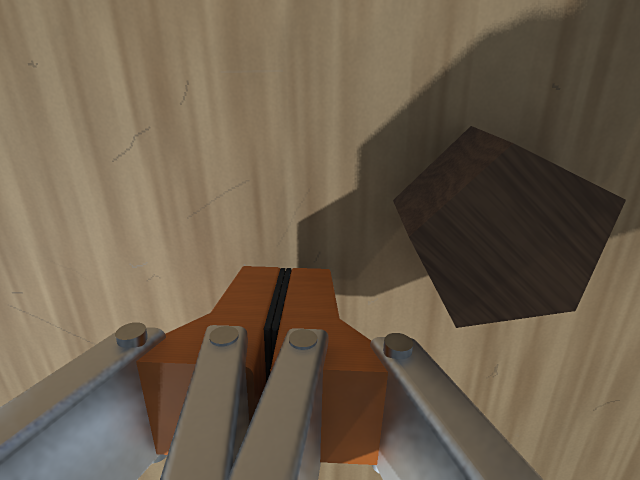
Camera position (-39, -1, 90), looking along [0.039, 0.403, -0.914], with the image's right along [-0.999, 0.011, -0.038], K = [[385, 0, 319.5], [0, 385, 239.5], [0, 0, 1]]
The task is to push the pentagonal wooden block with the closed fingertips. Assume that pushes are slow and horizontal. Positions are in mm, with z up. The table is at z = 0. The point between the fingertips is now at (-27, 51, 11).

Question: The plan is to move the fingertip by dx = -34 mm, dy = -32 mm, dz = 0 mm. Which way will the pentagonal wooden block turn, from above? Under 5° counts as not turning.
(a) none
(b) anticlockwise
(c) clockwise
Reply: c

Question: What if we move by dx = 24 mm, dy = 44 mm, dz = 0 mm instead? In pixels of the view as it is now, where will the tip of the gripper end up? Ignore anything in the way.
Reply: (210, 430)
